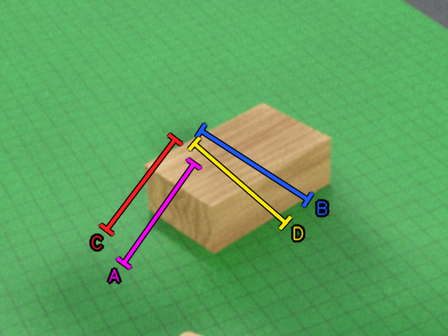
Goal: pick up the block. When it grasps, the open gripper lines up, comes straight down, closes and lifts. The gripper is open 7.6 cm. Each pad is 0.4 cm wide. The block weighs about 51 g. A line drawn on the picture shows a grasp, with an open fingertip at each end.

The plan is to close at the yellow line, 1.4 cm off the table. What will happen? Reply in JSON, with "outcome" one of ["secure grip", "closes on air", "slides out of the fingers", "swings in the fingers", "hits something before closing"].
{"outcome": "secure grip"}
